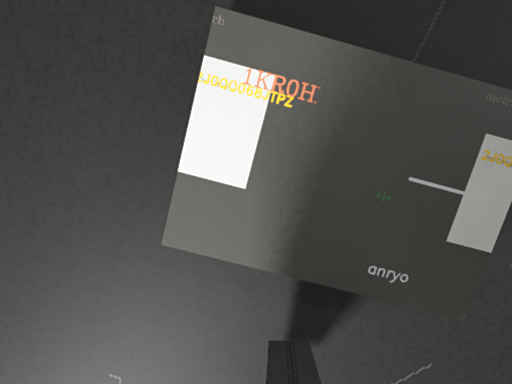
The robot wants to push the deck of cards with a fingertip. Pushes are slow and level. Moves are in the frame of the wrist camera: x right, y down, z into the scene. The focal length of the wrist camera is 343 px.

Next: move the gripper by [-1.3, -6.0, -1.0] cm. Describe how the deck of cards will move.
It slides, and turns clockwise by about 30° (seen from above).

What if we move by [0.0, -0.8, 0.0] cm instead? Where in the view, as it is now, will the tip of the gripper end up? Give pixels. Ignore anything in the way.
[288, 341]
